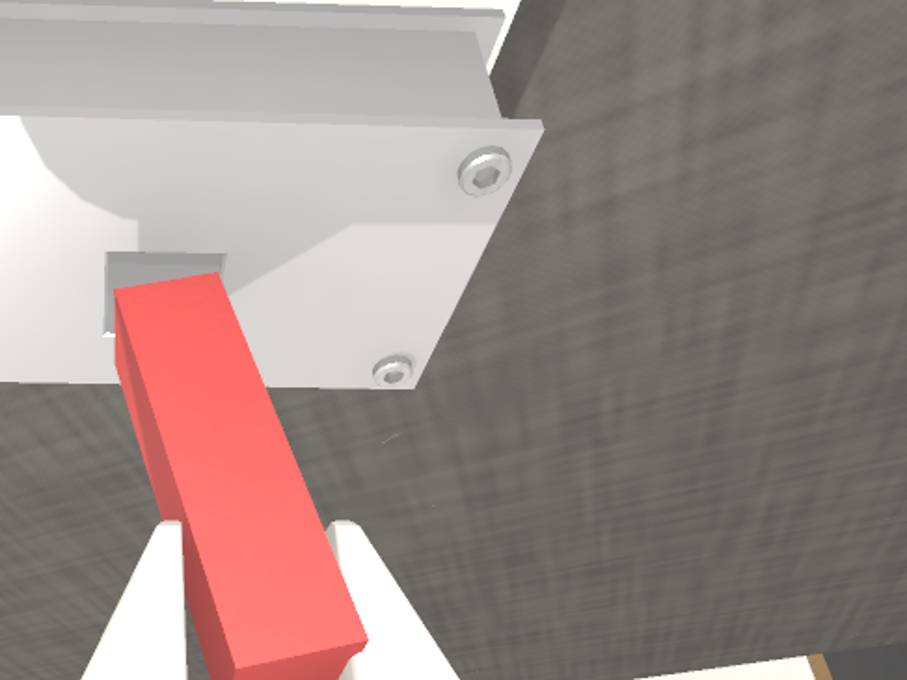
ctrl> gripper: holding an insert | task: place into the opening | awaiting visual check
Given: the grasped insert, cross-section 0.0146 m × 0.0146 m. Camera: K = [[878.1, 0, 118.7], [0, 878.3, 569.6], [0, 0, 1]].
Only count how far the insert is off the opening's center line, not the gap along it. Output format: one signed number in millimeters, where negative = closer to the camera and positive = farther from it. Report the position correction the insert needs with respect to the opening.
4.1
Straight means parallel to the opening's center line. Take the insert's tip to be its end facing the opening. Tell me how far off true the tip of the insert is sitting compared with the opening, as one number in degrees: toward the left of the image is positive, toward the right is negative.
13°
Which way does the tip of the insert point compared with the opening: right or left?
Left
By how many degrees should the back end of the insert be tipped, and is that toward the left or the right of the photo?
13°, toward the left.
